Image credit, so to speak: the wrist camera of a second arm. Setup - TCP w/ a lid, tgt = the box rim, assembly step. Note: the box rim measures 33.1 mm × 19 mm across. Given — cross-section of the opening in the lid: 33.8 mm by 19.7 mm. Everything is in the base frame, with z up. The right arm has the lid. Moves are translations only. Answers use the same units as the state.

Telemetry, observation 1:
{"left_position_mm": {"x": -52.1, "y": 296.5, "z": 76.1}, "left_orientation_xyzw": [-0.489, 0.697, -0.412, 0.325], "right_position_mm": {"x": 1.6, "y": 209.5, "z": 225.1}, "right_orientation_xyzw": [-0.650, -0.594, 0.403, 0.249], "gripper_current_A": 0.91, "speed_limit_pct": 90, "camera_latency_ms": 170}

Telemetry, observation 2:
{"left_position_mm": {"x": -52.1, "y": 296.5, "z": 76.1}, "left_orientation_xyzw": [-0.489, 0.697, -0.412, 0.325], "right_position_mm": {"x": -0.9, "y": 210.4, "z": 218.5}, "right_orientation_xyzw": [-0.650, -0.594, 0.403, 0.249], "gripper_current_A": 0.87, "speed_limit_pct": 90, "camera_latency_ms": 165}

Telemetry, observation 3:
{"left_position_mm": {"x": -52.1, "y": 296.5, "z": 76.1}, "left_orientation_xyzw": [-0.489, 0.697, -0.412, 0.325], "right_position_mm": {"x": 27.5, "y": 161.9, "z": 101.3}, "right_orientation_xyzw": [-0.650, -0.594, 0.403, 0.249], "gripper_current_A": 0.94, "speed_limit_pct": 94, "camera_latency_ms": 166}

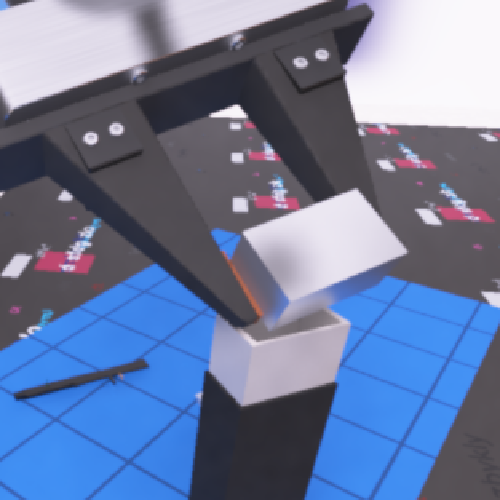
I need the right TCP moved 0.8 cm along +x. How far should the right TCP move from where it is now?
{"x": 8.0, "y": 0.0, "z": 0.0}
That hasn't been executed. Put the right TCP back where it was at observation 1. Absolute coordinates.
{"x": 1.6, "y": 209.5, "z": 225.1}
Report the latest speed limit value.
94%
